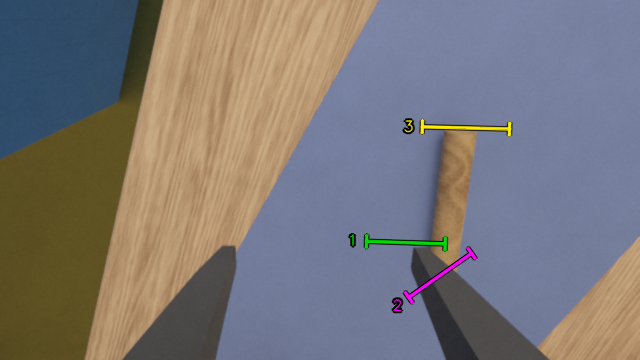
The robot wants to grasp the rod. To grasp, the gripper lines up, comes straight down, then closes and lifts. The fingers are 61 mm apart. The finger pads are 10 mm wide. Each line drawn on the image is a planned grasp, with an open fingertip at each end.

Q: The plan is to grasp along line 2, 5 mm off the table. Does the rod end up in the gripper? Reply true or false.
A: false
